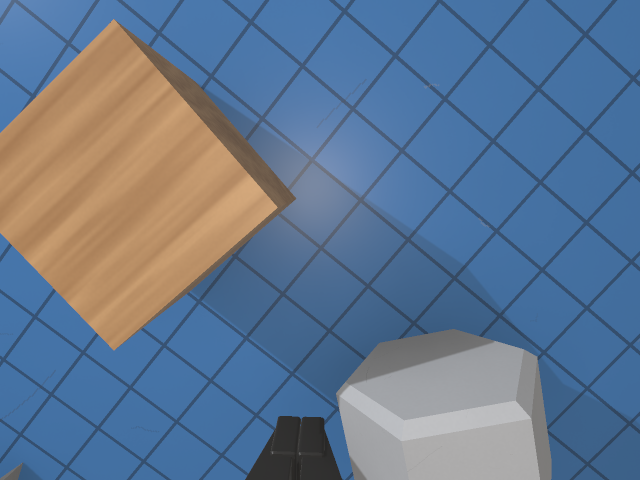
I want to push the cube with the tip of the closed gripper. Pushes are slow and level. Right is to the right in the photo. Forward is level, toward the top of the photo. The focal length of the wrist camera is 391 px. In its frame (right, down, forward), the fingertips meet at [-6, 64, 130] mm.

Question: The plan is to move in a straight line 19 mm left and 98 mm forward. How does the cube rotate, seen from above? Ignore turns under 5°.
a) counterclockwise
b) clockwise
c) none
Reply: a

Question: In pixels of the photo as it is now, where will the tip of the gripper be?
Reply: [234, 128]

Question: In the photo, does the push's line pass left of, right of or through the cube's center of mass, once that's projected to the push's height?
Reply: Right of it
